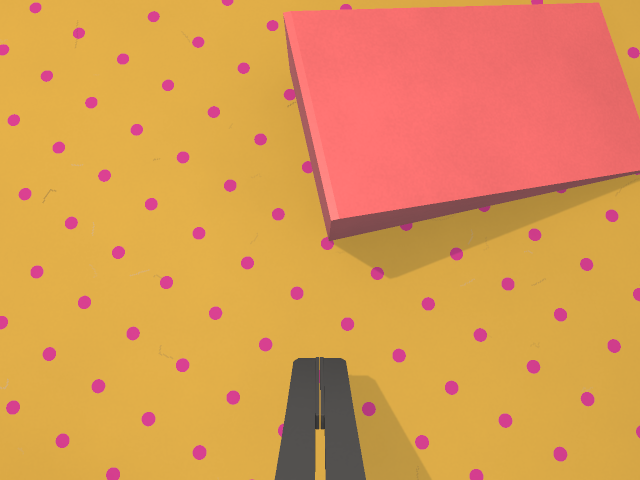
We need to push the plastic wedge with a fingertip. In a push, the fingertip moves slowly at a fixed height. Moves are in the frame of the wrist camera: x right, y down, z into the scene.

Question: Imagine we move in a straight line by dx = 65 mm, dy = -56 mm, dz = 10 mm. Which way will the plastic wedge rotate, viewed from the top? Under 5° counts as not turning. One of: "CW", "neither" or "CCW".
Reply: CCW

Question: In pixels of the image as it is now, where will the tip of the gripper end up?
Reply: (554, 152)
